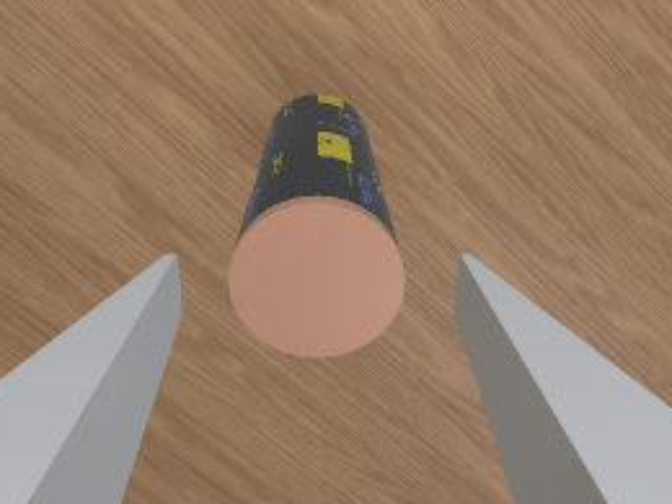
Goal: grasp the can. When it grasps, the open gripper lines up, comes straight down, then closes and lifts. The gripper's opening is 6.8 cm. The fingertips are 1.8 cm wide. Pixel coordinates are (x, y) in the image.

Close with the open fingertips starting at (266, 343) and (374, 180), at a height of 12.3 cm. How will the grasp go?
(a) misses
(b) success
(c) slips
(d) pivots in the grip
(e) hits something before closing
b
